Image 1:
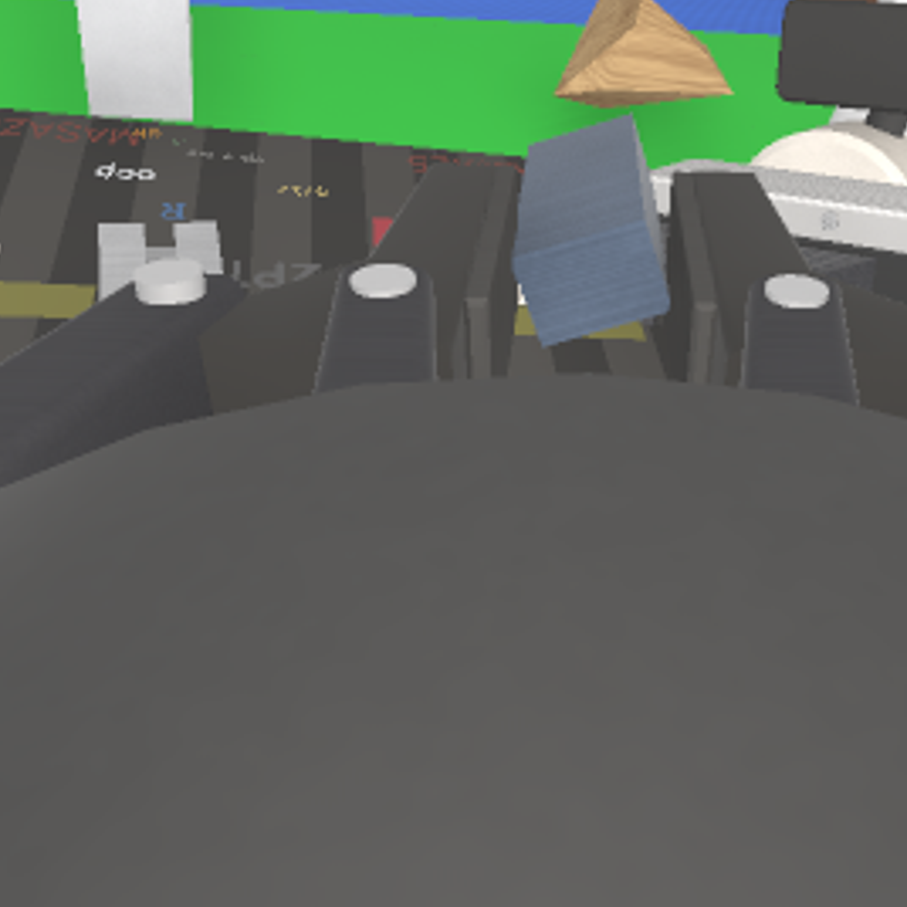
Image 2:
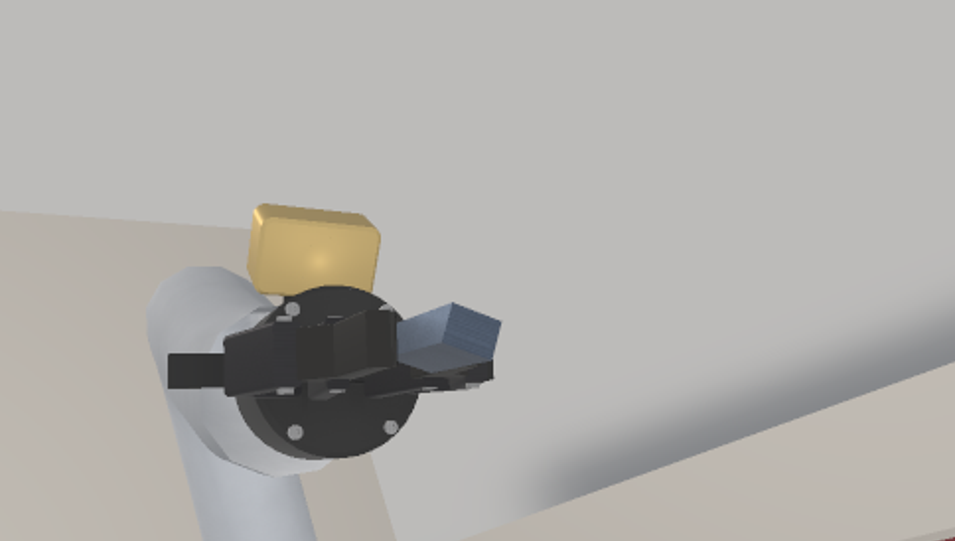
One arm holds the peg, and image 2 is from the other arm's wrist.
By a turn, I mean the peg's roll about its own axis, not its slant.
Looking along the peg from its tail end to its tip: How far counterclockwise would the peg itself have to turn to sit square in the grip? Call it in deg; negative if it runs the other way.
-19
